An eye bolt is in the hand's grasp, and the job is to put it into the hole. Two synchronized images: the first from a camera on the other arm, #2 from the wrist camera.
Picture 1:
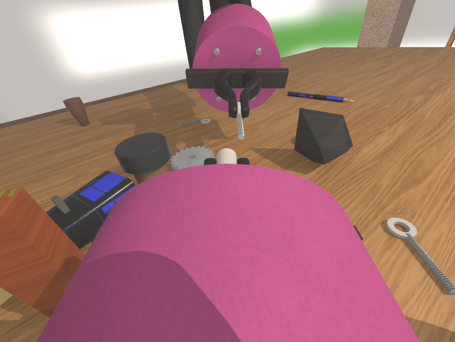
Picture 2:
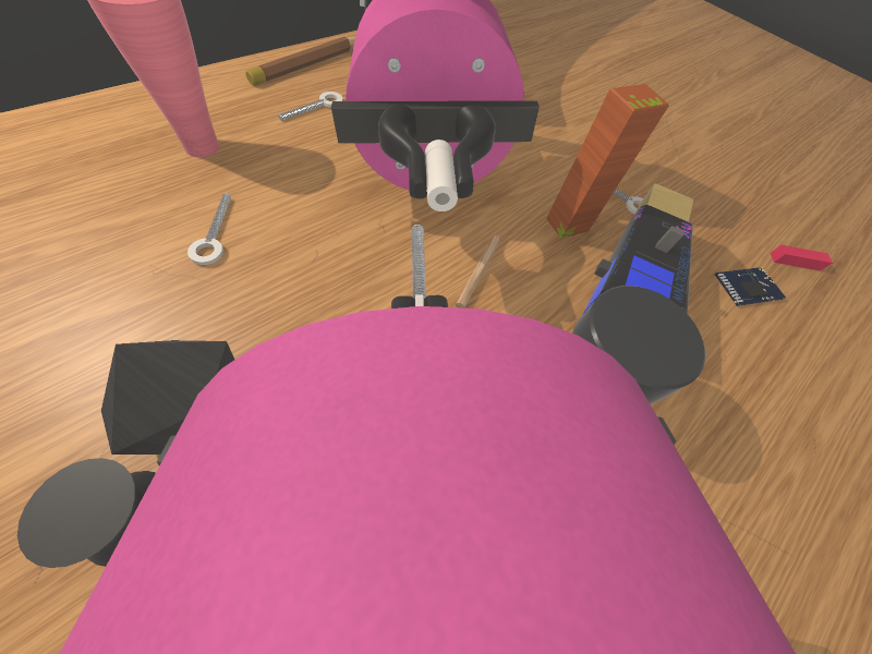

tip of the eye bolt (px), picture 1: (241, 137)
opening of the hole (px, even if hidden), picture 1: (226, 156)
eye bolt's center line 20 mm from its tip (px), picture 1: (239, 122)
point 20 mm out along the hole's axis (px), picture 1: (226, 138)
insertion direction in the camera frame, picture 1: [0.01, 0.64, -0.77]
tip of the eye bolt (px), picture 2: (417, 228)
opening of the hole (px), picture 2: (442, 199)
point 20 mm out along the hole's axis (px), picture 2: (445, 237)
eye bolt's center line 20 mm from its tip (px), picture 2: (418, 273)
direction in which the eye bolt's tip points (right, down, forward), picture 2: [-0.05, -0.83, 0.56]
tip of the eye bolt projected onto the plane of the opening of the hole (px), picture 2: (416, 195)
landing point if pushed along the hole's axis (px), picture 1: (243, 153)
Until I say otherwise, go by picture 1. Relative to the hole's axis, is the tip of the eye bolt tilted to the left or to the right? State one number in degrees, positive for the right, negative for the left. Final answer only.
0
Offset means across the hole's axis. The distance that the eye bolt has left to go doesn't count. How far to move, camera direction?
1.3 mm away from the camera.
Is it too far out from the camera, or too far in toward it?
Too far in toward the camera, 1.3 mm.
